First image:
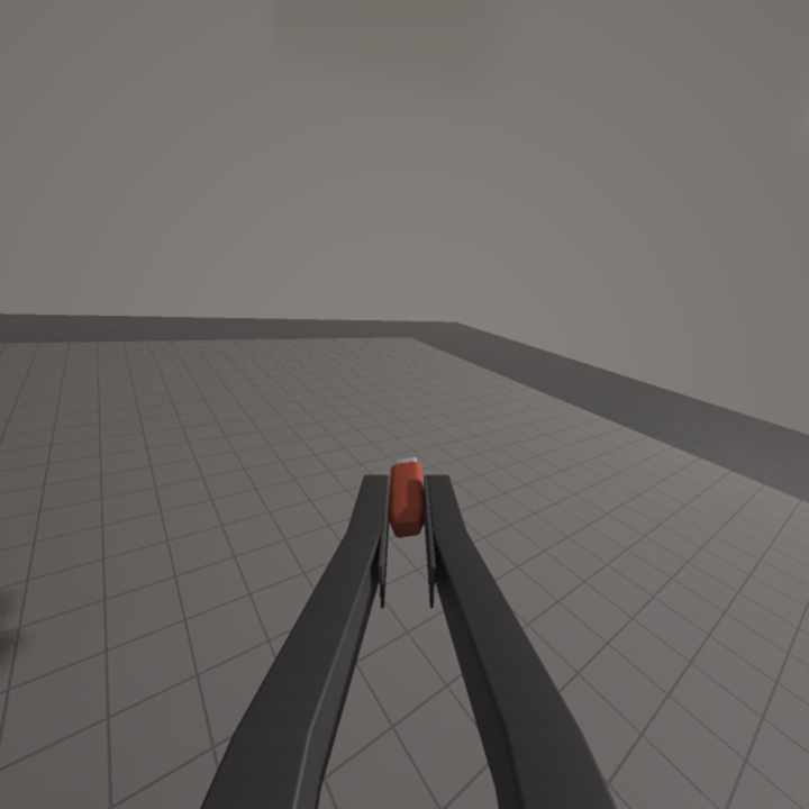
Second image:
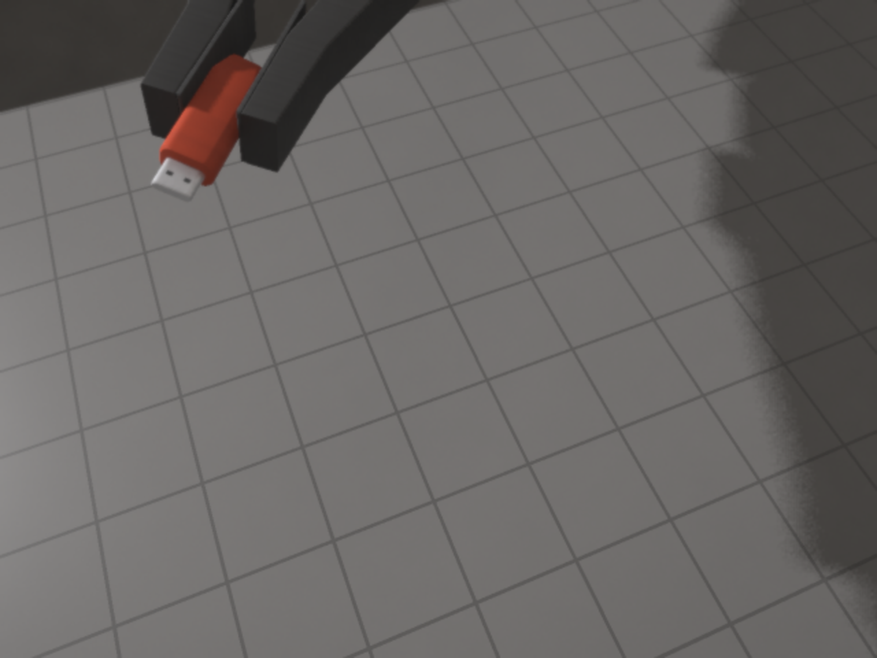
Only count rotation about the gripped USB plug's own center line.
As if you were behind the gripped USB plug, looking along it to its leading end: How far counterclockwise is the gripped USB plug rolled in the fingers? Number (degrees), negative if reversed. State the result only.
11
